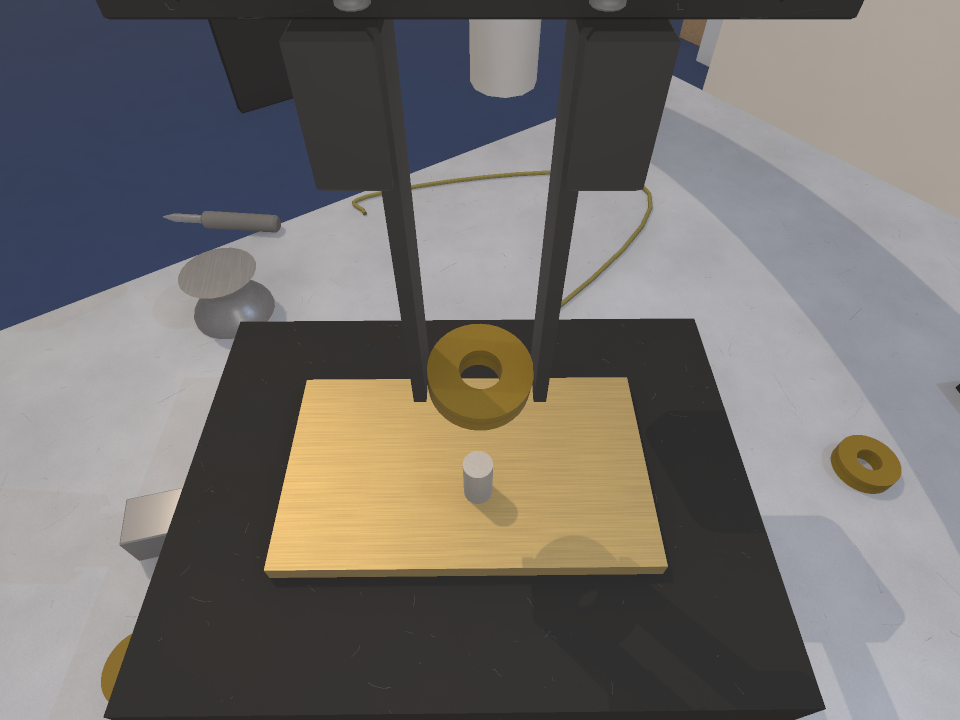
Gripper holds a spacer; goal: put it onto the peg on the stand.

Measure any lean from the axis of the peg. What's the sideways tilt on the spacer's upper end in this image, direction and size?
Right, 3°
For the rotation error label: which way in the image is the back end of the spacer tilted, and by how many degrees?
Right, 3°
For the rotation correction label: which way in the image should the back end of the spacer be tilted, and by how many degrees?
Left, 3°
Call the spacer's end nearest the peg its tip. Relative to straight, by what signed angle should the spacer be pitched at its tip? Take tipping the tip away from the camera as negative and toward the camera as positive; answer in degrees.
+11°
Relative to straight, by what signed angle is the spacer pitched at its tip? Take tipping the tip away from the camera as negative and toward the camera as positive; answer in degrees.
-11°
